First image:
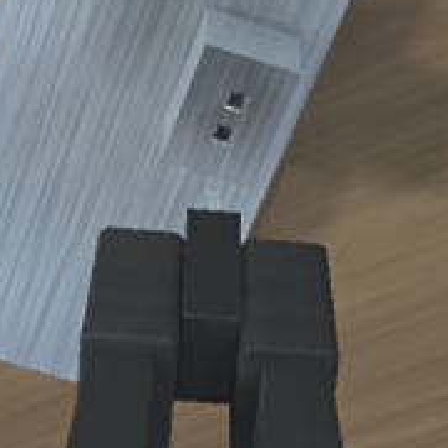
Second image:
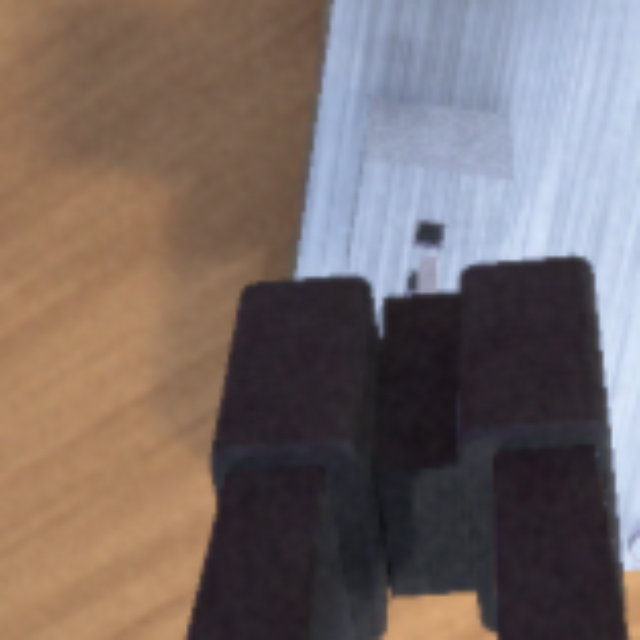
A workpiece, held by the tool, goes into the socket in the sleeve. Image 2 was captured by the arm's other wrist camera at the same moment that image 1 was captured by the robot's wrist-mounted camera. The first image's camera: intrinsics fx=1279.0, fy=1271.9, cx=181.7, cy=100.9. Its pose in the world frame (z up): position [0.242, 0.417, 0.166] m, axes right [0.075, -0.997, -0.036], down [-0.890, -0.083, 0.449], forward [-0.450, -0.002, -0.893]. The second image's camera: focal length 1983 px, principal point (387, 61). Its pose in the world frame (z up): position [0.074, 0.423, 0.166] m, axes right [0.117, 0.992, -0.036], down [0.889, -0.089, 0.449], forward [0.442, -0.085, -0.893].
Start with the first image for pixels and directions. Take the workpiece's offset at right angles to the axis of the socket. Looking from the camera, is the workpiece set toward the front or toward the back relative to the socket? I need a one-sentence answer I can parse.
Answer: It is set toward the back.

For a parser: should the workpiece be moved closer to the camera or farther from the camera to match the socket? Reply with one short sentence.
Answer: It should be moved closer to the camera.

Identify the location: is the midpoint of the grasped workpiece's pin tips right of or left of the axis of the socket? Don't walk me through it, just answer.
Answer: Left

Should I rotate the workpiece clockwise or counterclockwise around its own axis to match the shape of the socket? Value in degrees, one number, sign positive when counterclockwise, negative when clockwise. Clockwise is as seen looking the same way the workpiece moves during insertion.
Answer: -15

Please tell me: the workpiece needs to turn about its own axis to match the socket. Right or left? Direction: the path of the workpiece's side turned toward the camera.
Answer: Right
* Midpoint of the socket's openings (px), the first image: (229, 118)
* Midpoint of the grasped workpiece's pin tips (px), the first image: (211, 212)
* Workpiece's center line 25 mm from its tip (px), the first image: (207, 339)
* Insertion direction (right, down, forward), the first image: [0.04, -0.45, 0.89]
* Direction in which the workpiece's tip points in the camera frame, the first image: [0.04, -0.45, 0.89]
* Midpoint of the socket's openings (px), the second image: (424, 259)
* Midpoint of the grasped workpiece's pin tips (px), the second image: (433, 292)
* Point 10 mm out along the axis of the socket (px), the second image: (421, 325)
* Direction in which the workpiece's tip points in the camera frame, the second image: [0.04, -0.45, 0.89]
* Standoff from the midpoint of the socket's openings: 14.1 mm
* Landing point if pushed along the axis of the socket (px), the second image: (436, 201)
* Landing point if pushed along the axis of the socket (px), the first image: (213, 155)

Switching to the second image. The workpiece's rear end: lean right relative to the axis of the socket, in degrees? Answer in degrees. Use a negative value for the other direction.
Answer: 0
